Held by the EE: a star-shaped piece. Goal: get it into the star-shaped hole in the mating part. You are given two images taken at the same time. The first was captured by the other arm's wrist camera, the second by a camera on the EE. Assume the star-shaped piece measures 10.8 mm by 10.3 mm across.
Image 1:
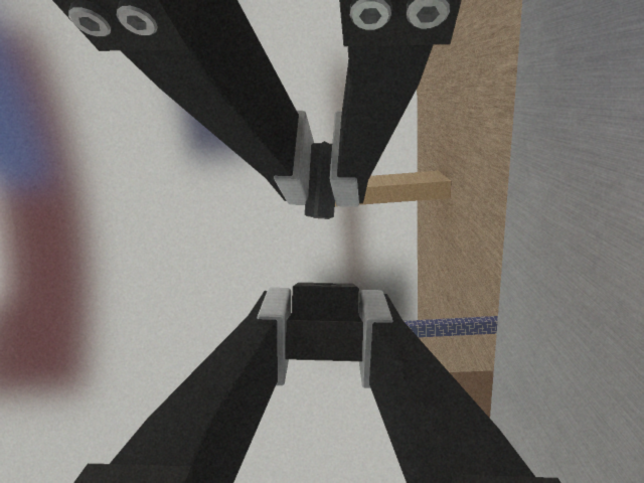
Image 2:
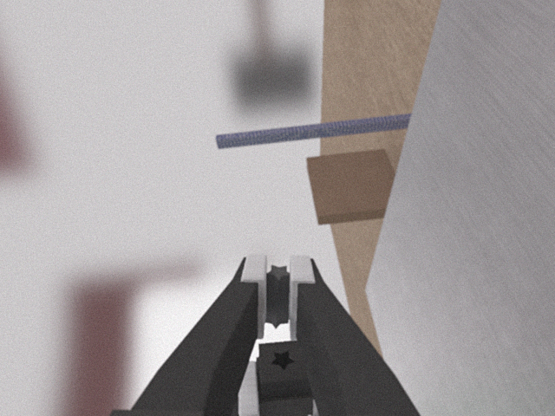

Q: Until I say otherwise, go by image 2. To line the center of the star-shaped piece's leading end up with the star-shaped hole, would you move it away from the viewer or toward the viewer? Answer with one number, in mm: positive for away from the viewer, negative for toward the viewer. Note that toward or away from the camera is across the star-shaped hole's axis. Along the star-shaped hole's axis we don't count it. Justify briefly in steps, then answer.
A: Image 2: tip at [276, 321], star-shaped hole at [282, 359]
Image 1: tip at [319, 217], star-shaped hole at [325, 284]
Let g be the gap along the axis, d the offset away from image 2's camera, and s the offset to the right in image 2
s ≈ -2.8 mm
In image 2 it looks 15.4 mm out along the axis: 0.65 g + 0.76 d + 0.01 s = 15.4
In image 1 it looks 23.9 mm out along the axis: 1.0 g + 0.05 d - 0.01 s = 23.9
Solving: g = 23.9 mm, d = -0.1 mm
So: 0.1
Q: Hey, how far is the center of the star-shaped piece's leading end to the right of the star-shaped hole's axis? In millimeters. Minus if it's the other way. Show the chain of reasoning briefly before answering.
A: Tip at [276, 321], star-shaped hole at [282, 359]
Gap along the axis ≈ 23.9 mm
Pushed straight in, it lands at [276, 359]
Its miss has a component of 6.0 px to the left
Scale that way ≈ 2.13 px/mm
Offset = 6.0 / 2.13 = 2.8 mm
So: -2.8
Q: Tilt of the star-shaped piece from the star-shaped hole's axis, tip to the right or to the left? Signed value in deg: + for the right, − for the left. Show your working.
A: Tip at [276, 321]
20 mm back along its center line: [278, 284]
If it were straight, that would be at [275, 284]
The difference has a component of 3.0 px to the right
At about 2.42 px/mm, that's 3.0 / 2.42 = 1.2 mm
Its tail end leans asin(1.2 / 20) = 3° that way, so its tip points to the left
So: -3
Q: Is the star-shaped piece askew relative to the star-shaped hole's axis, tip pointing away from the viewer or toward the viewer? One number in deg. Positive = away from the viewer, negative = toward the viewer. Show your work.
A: If it were straight, the star-shaped piece would be seen about 46° from end-on
It's seen about 46° from end-on
Its tail end leans 46 - 46 = 0°
So: 0
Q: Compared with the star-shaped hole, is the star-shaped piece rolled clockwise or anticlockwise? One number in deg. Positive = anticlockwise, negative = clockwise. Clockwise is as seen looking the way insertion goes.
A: -7
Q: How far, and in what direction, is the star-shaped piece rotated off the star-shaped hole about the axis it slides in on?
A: 7 degrees clockwise
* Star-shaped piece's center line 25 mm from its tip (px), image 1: [325, 149]
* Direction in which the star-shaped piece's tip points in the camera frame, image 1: [-0.09, 0.99, -0.05]
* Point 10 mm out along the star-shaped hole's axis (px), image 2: [282, 343]
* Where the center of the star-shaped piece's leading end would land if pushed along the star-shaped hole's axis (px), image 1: [317, 284]
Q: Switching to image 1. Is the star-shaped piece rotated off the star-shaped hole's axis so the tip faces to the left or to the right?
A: Left
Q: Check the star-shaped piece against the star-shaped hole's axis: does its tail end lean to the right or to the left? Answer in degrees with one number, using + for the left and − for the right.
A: -4
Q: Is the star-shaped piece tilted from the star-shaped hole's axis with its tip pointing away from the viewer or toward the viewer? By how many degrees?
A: 0 deg
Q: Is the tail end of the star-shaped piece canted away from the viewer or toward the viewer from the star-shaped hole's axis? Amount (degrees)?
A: 0 deg
